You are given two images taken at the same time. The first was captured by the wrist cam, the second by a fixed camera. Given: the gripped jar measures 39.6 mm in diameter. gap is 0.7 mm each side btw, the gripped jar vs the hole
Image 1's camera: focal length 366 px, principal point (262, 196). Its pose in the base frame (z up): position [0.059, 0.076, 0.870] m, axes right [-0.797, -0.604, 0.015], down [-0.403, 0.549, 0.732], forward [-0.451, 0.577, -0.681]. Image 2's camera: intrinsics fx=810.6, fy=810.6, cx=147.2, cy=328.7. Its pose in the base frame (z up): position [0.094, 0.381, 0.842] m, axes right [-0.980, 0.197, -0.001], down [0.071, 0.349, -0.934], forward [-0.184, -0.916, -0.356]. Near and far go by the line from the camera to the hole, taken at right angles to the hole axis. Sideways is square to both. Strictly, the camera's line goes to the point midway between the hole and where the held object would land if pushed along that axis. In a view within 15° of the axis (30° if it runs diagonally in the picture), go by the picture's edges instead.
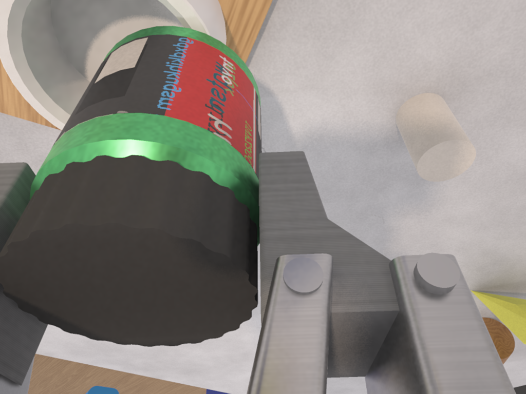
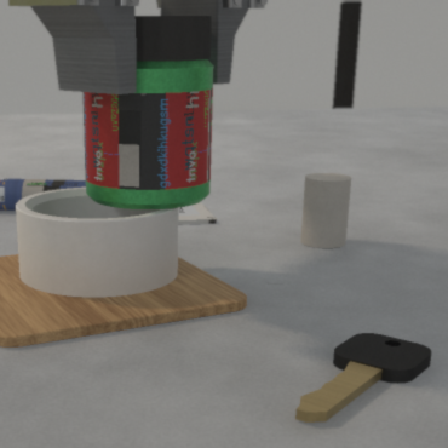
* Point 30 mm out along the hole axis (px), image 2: (95, 103)
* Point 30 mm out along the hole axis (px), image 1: (70, 156)
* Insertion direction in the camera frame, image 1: [-0.02, -0.73, 0.68]
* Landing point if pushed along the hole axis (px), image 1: (182, 101)
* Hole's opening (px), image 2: (97, 202)
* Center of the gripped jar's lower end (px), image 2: (147, 197)
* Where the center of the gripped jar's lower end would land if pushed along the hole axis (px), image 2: (147, 198)
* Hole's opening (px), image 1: (114, 73)
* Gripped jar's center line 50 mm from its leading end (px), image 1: (141, 274)
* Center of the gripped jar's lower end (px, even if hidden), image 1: (182, 102)
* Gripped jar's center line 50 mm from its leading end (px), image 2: (147, 31)
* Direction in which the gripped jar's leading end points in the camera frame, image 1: [-0.02, -0.73, 0.68]
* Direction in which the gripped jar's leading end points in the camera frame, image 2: [0.00, 0.93, 0.36]
